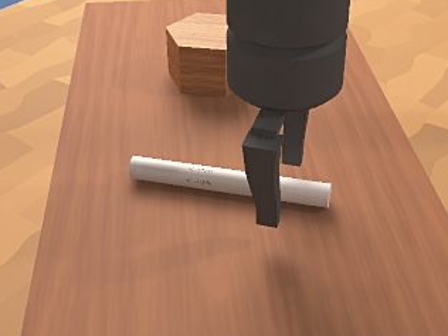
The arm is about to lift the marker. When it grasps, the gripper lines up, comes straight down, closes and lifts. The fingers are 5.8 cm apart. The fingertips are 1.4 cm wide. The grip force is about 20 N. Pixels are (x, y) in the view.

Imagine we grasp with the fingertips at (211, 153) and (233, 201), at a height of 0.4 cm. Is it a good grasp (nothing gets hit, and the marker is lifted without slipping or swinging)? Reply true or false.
true
